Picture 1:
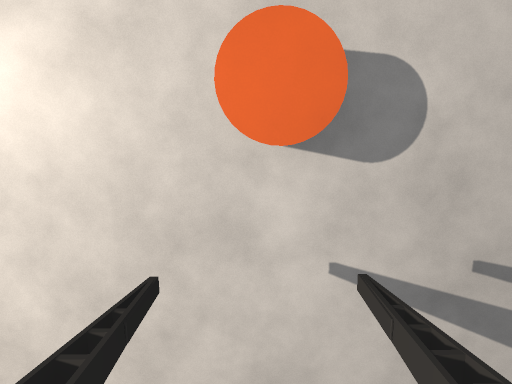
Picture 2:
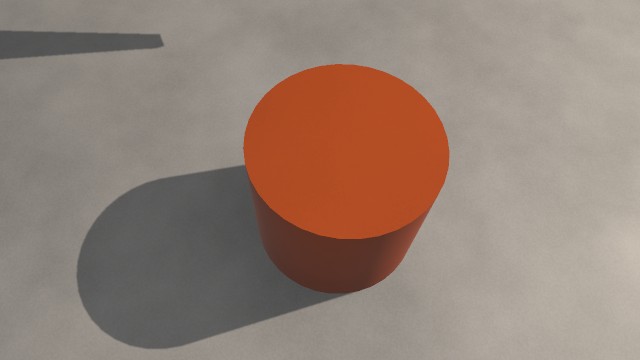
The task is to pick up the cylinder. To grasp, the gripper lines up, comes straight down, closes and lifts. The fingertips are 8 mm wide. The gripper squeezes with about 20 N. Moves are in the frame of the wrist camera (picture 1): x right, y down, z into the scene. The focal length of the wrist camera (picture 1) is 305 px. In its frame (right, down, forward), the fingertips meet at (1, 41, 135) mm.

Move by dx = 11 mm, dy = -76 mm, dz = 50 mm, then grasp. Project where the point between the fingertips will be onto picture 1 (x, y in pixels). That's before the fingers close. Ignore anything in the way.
(275, 134)

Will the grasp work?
No.

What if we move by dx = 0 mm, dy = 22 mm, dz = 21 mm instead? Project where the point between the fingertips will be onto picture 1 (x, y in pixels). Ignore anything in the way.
(257, 313)

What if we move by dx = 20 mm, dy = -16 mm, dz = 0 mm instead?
(302, 248)

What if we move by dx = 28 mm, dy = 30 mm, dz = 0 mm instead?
(320, 351)

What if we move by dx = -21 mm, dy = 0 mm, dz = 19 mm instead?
(217, 271)

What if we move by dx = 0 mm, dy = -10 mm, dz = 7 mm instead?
(258, 257)

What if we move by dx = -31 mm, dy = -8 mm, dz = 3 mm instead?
(189, 264)

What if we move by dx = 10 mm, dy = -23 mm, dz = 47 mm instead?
(274, 221)

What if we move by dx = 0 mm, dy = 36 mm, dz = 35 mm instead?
(257, 327)
